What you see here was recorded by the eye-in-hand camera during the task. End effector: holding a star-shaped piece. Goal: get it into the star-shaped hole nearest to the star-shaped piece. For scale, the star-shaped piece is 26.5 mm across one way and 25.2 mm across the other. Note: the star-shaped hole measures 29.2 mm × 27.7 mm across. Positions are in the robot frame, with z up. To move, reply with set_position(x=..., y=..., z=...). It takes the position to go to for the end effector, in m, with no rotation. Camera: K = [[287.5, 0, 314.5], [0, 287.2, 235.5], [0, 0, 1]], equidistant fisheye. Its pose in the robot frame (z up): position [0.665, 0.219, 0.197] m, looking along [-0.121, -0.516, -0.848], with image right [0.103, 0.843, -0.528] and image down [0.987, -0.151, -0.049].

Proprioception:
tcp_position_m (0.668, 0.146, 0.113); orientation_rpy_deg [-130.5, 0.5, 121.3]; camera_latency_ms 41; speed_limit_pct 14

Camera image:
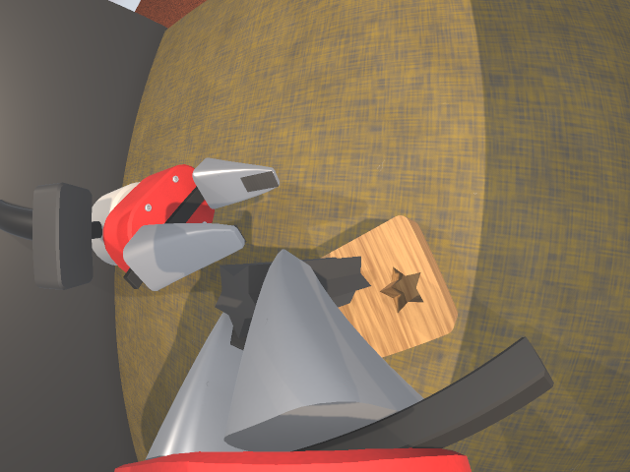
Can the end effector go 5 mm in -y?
set_position(x=0.668, y=0.141, z=0.113)
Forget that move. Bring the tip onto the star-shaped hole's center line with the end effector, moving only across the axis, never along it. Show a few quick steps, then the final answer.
Now at (0.668, 0.146, 0.113)
Move by (0.012, 0.020, 0.000)
x: 0.668 + 0.012 = 0.680
y: 0.146 + 0.020 = 0.166
z: 0.113 + 0.000 = 0.113
Answer: set_position(x=0.680, y=0.166, z=0.113)
